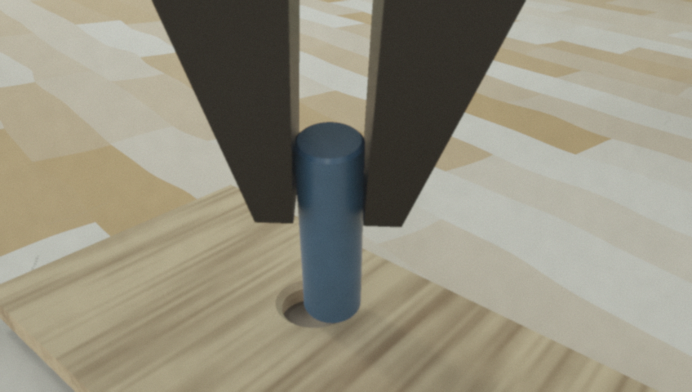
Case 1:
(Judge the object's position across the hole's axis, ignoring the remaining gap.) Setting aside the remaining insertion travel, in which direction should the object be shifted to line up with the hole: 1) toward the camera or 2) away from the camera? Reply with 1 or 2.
2
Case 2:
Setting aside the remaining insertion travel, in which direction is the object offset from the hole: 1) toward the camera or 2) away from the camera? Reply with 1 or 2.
1
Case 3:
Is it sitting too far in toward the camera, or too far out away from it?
Too far in toward the camera
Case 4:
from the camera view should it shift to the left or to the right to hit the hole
to the left
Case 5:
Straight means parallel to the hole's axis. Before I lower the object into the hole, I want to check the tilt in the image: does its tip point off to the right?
Yes
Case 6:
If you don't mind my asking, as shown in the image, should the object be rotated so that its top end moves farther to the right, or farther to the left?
Its top end should move 2.3° farther to the right.
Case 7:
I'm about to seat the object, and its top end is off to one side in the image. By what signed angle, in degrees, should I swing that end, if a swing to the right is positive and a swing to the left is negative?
2.3°
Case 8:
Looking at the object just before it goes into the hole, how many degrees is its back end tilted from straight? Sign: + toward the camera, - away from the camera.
+11.5°
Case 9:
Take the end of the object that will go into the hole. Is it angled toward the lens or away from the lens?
Away from the lens
